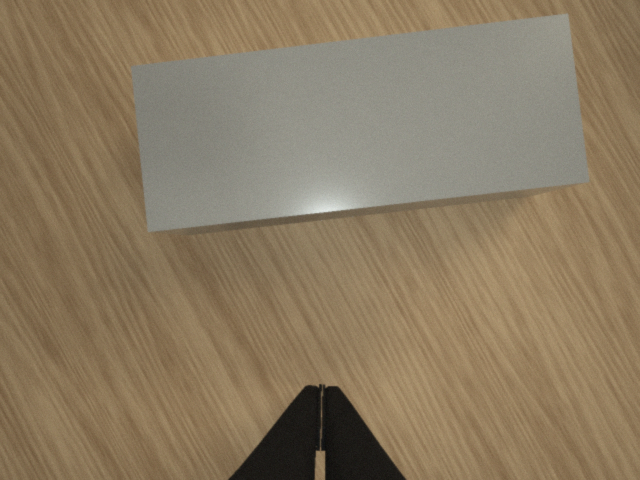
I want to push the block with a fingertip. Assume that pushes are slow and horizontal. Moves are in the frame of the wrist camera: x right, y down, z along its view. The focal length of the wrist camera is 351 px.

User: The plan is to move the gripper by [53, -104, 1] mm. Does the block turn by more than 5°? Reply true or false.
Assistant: true

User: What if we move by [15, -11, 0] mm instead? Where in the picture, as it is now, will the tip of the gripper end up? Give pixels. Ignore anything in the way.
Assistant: [366, 360]

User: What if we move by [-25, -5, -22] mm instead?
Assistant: [229, 408]

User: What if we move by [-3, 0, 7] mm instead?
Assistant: [314, 384]
